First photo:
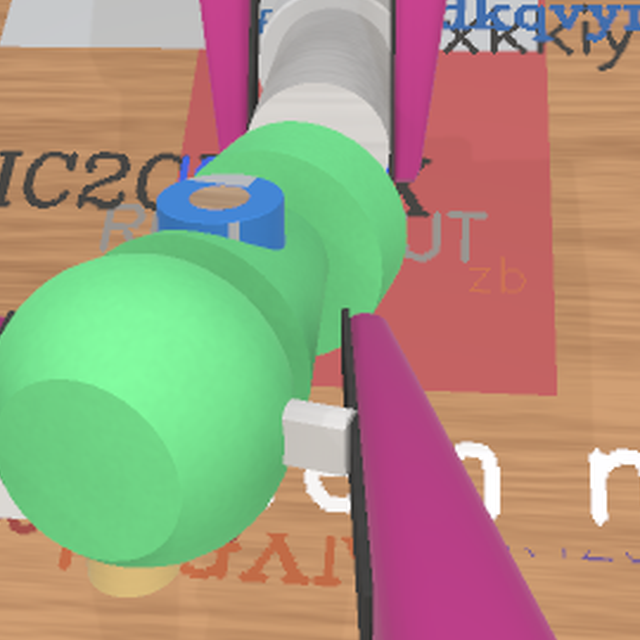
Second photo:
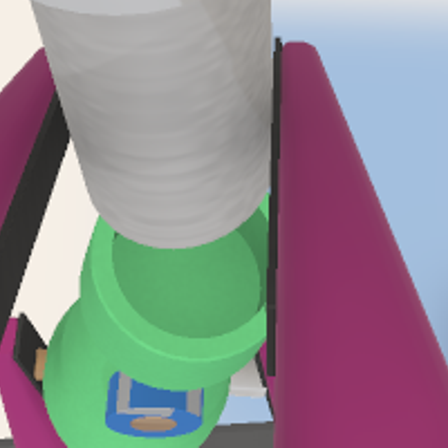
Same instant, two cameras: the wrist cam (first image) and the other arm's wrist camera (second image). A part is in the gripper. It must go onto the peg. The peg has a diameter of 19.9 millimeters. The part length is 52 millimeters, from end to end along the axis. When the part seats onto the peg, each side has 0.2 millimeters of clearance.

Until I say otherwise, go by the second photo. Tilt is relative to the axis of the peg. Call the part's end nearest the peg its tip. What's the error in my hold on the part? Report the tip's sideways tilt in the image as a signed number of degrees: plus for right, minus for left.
15°

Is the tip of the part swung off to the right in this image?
Yes.
